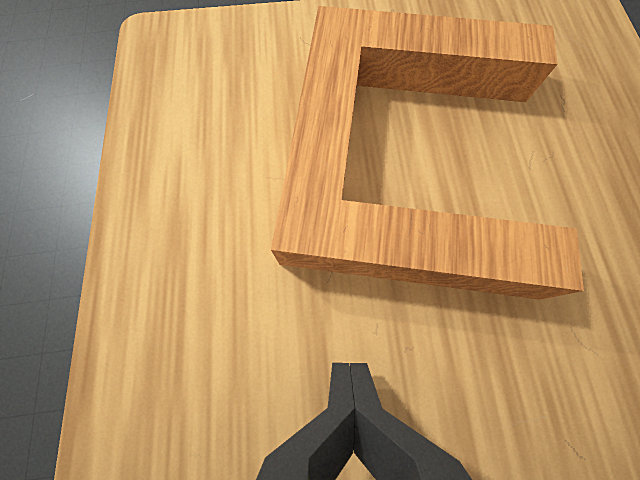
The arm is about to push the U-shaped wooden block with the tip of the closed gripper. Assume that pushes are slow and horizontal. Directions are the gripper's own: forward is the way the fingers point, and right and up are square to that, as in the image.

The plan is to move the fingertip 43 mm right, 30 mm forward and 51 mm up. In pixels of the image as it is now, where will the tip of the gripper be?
[438, 246]

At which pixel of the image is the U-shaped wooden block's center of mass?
[395, 138]

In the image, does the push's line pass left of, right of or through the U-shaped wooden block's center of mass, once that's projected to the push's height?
Right of it

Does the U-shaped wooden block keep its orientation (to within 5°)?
No.
